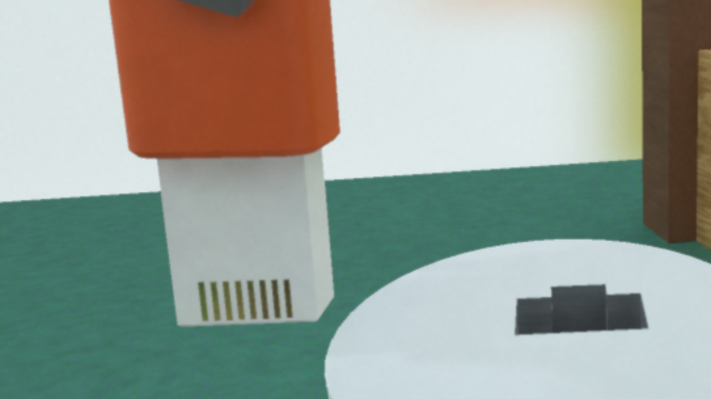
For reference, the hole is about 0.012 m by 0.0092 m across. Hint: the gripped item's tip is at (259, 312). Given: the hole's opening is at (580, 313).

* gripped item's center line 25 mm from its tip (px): (230, 28)
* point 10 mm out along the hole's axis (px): (577, 214)
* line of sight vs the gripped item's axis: 73°
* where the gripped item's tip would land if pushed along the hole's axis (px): (262, 325)
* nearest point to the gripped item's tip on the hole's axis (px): (580, 300)
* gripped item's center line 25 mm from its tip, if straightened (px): (205, 33)
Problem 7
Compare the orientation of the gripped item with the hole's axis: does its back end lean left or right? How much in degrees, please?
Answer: right, 3°
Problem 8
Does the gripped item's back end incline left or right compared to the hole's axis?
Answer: right
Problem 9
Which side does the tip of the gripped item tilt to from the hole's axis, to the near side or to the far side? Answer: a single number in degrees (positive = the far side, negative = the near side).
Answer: -10
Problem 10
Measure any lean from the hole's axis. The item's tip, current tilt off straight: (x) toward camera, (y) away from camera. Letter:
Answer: x
